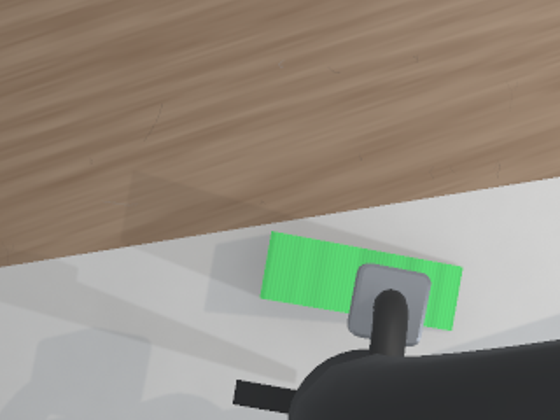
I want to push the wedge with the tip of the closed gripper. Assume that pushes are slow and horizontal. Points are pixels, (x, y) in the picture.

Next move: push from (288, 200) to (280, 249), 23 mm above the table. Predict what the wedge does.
It slides, and turns counterclockwise by about 10° (seen from above).
